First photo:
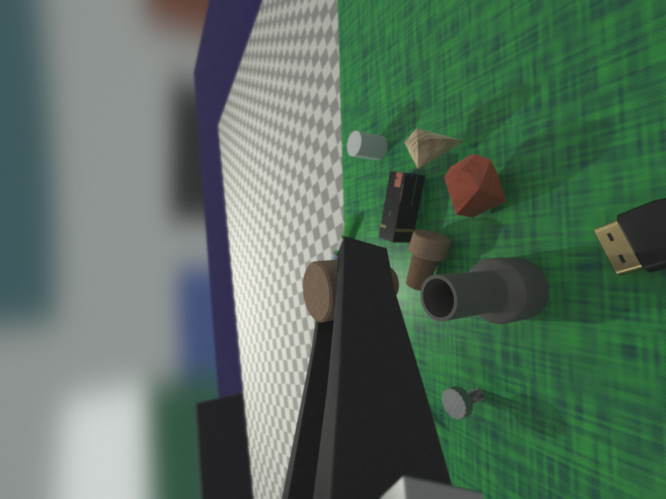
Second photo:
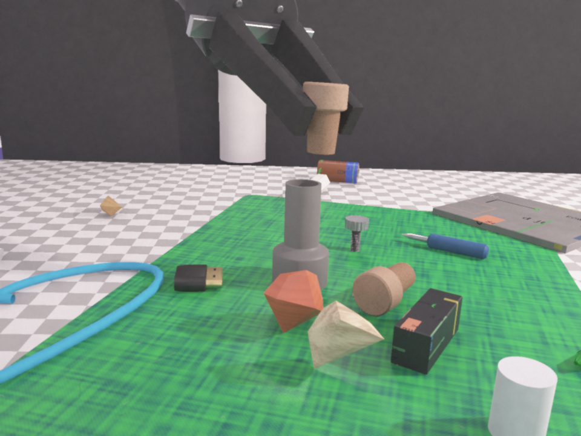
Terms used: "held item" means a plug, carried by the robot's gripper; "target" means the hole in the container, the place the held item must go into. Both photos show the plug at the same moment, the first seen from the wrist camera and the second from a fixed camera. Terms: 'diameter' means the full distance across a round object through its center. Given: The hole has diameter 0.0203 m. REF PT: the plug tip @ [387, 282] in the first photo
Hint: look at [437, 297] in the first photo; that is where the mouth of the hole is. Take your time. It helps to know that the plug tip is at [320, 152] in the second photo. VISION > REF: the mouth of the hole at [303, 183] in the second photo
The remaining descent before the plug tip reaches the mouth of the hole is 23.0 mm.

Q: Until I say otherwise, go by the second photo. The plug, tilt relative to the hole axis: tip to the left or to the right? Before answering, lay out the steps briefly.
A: Tip at [320, 152]
30 mm back along its center line: [324, 104]
If it were straight, that would be at [323, 104]
The difference has a component of 1.3 px to the right
At about 1.62 px/mm, that's 1.3 / 1.62 = 0.8 mm
Its back end leans asin(0.8 / 30) = 2° that way, so its tip points to the left
Answer: left
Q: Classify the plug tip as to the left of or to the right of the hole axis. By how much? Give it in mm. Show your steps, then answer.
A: Tip at [320, 152], hole at [303, 183]
Gap along the axis ≈ 23.0 mm
Pushed straight in, it lands at [319, 187]
Its miss has a component of 15.8 px to the right
Scale that way ≈ 1.53 px/mm
Offset = 15.8 / 1.53 = 10.3 mm
Answer: 10.3 mm right
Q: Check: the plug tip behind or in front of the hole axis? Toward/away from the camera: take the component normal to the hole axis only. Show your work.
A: The second photo: tip at [320, 152], hole at [303, 183]
The first photo: tip at [387, 282], hole at [437, 297]
Let g be the gap along the axis, d the offset away from the second photo's camera, and s the offset to the right in the second photo
s ≈ 10.4 mm
In the second photo it looks 19.8 mm out along the axis: 0.97 g + 0.23 d = 19.8
In the first photo it looks -10.8 mm across the axis (down is positive): 1.0 d + 0.02 s = -10.8
Solving: g = 23.0 mm, d = -11.0 mm
Answer: in front
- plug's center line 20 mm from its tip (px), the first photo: [355, 286]
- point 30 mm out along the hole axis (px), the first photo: [394, 303]
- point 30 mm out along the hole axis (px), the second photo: [305, 138]
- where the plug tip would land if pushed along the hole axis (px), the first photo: [419, 280]
